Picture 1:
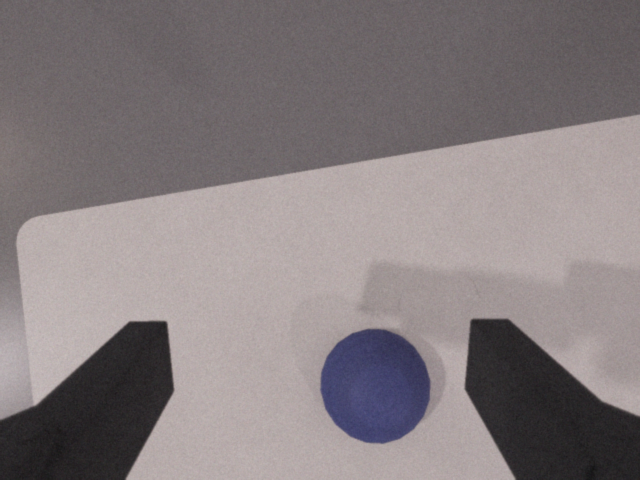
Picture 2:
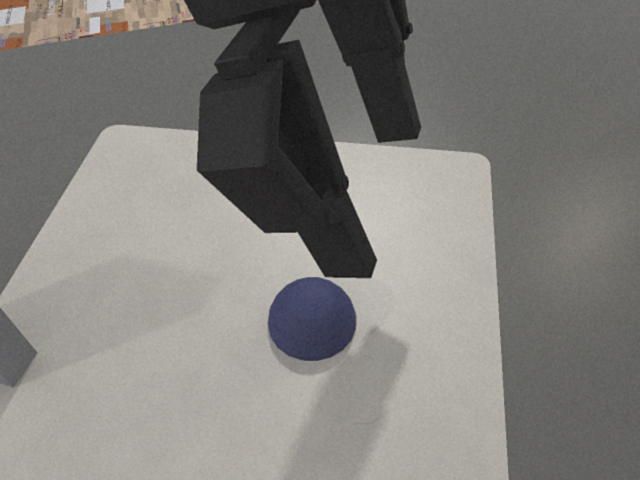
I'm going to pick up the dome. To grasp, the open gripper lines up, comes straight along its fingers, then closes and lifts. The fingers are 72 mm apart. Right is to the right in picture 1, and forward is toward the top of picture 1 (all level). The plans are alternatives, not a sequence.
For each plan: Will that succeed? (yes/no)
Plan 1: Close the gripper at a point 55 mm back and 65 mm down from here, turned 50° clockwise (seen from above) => no
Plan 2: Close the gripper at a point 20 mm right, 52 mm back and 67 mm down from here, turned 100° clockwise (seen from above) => no
